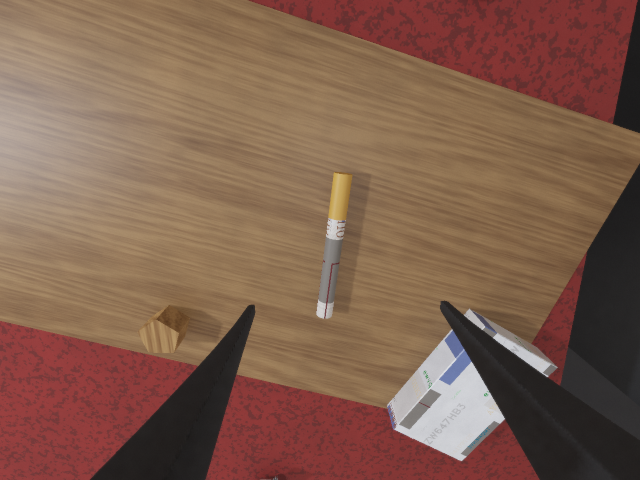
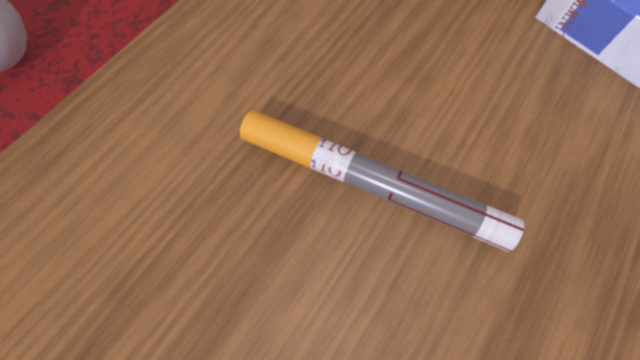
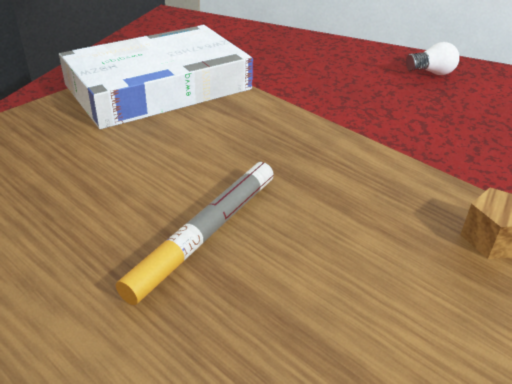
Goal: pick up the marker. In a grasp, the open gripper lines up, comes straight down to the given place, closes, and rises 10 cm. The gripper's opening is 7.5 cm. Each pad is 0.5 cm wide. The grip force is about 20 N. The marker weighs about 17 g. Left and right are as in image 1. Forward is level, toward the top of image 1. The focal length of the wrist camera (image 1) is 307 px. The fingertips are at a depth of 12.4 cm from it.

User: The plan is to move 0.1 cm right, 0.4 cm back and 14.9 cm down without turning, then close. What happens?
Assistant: The fingers miss it, and close on air.
